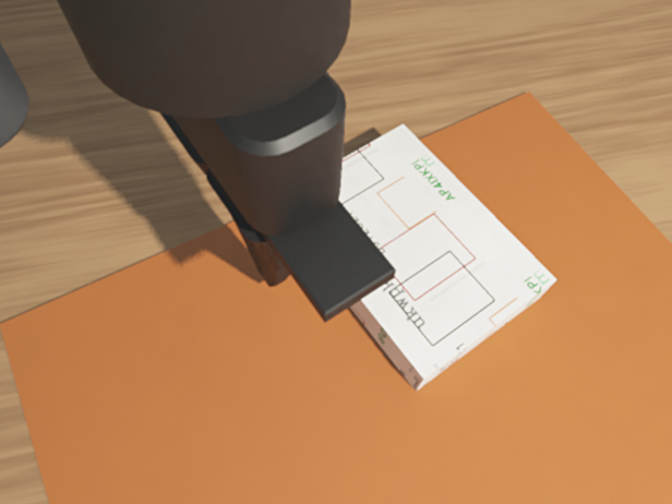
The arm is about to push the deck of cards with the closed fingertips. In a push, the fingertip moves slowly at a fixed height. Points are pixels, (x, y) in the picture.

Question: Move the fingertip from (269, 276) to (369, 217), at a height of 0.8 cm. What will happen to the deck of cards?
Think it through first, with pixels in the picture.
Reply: In the picture, it goes mostly right.
The center of mass is at (408, 247).
The push's line passes above the center of mass.
Pushing right, above the center of mass, turns it clockwise.
Answer: It slides, and turns clockwise by about 20° (seen from above).
